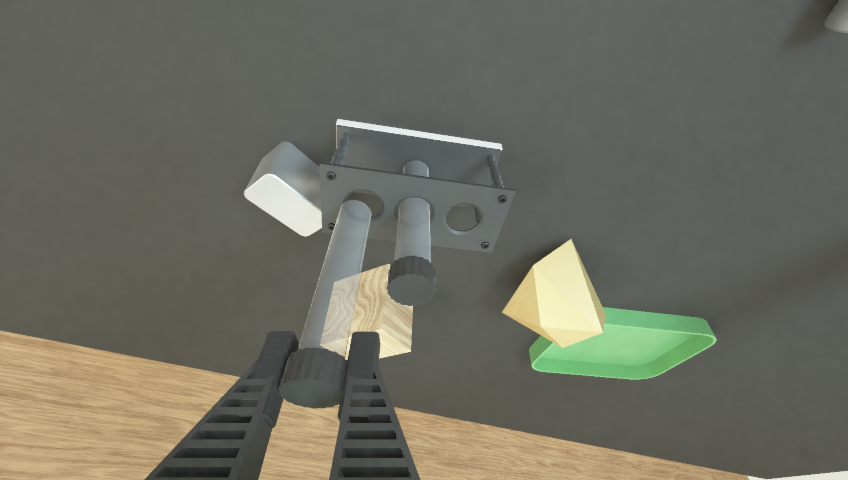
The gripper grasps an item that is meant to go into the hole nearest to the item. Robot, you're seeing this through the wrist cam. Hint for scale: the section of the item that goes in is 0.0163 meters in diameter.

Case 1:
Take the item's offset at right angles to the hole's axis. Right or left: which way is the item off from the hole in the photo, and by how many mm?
Left, 3.3 mm
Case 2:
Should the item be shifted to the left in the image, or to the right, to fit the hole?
It should be shifted to the right.
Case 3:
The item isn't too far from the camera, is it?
Yes, it is.
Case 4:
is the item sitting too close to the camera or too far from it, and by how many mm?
too far from the camera, 3.4 mm
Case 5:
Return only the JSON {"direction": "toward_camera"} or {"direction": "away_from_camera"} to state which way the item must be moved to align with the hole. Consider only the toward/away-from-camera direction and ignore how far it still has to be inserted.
{"direction": "toward_camera"}
